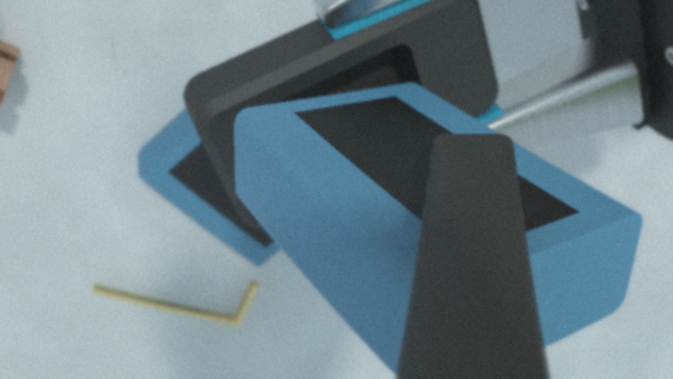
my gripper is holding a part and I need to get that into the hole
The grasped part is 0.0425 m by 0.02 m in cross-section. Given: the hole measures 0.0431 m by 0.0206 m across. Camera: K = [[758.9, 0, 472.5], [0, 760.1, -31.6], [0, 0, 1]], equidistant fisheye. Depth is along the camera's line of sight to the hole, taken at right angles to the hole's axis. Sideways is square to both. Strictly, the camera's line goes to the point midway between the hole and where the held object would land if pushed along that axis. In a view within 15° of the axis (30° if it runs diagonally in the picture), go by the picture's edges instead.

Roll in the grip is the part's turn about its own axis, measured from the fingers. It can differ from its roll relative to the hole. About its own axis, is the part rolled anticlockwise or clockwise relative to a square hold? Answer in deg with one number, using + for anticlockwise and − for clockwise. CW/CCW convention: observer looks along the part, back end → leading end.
-7

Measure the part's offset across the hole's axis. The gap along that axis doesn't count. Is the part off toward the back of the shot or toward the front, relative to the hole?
Toward the front

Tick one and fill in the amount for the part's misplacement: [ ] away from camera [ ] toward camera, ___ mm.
Toward camera, 4.5 mm

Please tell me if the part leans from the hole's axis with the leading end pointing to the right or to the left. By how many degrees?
Left, 7 deg

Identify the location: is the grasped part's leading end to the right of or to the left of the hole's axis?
Left

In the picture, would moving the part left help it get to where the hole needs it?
No

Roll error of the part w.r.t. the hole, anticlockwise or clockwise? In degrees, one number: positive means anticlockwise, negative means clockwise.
-22
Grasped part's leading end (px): (332, 140)
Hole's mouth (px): (335, 119)
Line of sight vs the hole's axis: 35 deg
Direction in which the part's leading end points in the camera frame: [-0.61, -0.22, 0.76]
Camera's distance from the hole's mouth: 16.8 cm
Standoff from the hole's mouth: 11.5 mm
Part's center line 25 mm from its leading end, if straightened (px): (383, 204)
